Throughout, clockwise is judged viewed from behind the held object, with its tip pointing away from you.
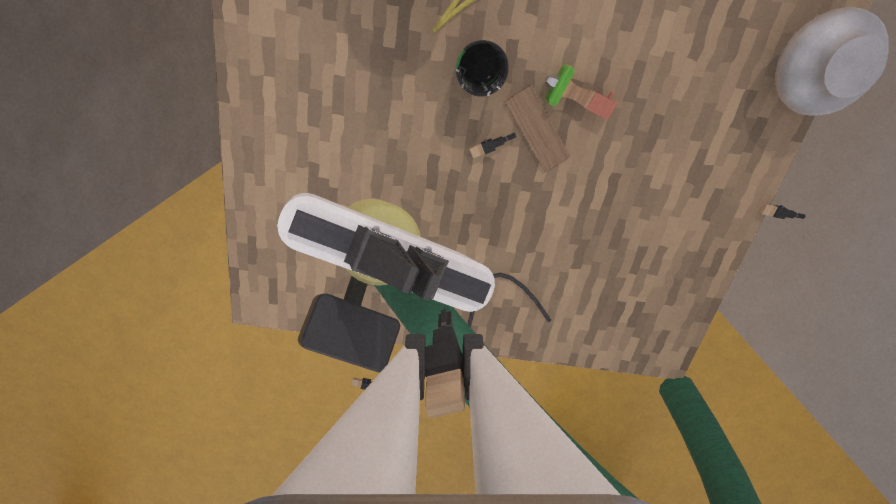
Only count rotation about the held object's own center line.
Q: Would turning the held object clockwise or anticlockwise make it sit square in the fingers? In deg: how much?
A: clockwise, 17°
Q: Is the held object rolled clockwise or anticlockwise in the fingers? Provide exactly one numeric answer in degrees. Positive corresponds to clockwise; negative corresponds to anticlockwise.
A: -17
